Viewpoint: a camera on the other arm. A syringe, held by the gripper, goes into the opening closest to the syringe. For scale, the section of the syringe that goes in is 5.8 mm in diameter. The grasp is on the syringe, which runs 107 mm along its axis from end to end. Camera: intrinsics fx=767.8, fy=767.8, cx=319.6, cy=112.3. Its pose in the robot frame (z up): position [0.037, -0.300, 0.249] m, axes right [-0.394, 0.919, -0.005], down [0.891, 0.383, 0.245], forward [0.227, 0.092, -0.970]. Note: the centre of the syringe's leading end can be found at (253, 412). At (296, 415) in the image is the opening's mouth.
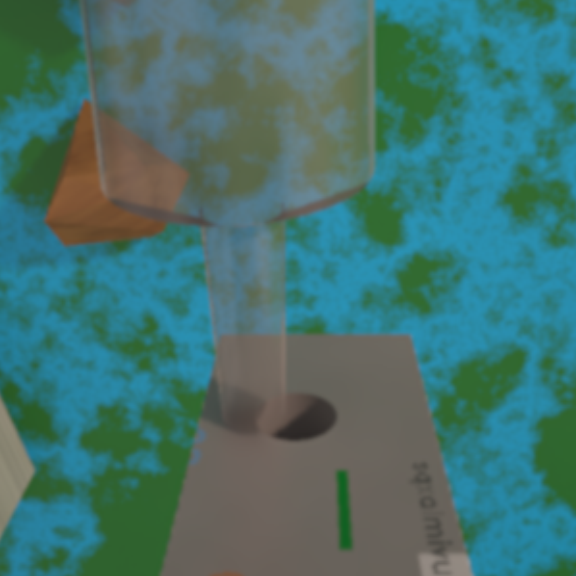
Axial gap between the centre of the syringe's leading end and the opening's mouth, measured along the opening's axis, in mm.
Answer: 0.4 mm
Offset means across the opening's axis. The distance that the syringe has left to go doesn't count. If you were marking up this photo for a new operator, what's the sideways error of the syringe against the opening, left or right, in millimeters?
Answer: Left, 3.2 mm
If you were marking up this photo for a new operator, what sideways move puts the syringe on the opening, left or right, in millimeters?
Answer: Right, 3.2 mm
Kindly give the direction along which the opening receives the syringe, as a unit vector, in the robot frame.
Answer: [0.92, 0.39, 0.05]
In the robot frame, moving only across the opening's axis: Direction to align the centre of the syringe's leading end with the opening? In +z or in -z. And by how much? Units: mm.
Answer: 0.2 mm -z
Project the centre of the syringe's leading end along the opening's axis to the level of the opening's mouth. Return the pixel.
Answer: (254, 417)
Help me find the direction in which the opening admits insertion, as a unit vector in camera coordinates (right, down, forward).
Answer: [0.00, 0.98, 0.19]
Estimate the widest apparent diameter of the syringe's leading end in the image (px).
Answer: 62
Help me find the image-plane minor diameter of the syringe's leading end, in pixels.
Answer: 41
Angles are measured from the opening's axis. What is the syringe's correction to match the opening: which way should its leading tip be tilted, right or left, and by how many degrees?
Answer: Left, 2 degrees
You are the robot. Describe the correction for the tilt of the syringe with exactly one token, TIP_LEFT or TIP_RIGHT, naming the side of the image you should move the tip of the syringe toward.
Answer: TIP_LEFT
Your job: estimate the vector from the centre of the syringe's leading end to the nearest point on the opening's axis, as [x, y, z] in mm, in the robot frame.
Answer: [-1.2, 2.9, -0.2]
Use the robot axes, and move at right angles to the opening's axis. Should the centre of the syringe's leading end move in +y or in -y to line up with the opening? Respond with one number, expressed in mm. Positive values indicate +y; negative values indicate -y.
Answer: 2.9
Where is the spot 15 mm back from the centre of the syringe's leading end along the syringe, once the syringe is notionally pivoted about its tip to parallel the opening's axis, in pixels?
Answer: (250, 222)
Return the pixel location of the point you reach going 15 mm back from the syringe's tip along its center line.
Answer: (243, 230)
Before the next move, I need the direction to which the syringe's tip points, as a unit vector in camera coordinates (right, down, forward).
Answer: [0.02, 0.95, 0.30]
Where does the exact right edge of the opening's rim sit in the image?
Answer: (337, 414)
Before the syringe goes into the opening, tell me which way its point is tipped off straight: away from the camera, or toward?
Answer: Away
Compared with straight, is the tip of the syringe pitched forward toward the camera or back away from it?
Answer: The tip is pitched back away from the camera.
